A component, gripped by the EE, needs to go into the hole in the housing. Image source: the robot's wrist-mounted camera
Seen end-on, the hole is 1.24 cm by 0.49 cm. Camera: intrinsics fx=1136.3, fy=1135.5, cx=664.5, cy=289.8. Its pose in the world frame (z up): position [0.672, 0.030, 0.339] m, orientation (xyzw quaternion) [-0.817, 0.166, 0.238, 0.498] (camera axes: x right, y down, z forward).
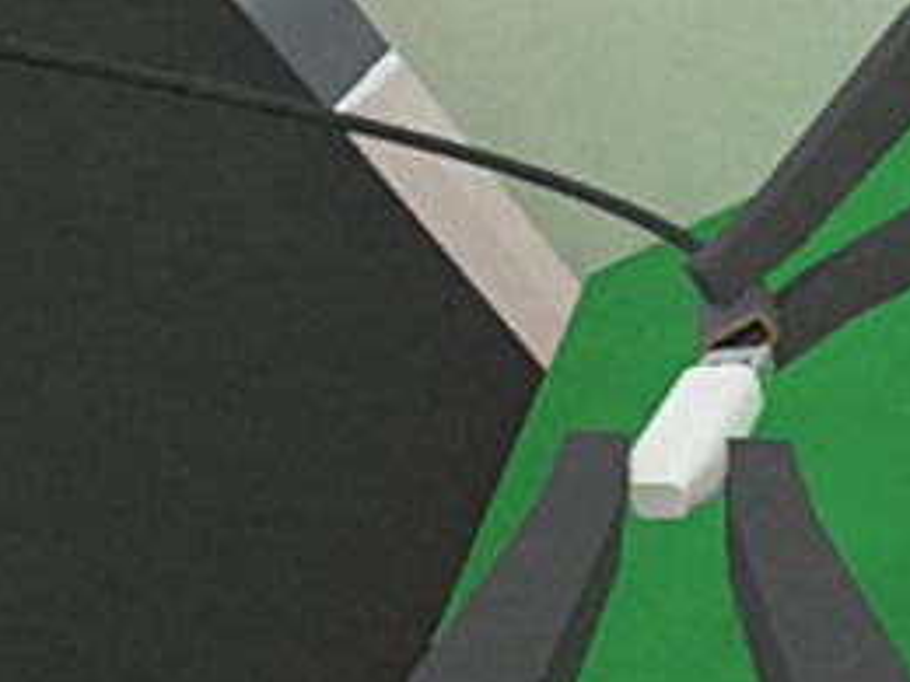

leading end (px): (741, 359)
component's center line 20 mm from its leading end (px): (709, 414)
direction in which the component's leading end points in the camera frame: [0.32, -0.40, 0.86]
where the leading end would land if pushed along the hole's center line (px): (739, 331)
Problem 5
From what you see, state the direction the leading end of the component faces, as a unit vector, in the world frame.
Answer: [0.28, 0.93, -0.22]
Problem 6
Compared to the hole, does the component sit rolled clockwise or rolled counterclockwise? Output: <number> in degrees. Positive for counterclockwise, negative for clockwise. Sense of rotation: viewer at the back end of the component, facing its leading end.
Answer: -20
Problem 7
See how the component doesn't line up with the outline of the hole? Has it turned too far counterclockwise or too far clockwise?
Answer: clockwise
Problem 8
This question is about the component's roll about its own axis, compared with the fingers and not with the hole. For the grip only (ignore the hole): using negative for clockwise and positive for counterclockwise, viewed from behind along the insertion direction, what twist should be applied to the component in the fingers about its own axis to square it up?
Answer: -16°
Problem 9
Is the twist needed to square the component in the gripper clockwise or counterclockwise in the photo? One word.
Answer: clockwise
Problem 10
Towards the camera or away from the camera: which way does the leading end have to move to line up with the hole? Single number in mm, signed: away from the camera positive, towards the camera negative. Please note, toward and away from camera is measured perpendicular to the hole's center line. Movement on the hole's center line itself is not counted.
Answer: 2
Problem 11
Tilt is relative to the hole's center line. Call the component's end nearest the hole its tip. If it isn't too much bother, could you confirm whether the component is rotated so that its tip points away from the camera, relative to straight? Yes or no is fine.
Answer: No
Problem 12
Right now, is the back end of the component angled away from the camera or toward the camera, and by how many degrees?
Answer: Away from the camera, 2 degrees
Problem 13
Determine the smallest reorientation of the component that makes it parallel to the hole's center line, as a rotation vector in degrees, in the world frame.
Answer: [7, 2, 16]
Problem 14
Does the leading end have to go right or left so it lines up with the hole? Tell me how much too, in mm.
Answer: 0 mm
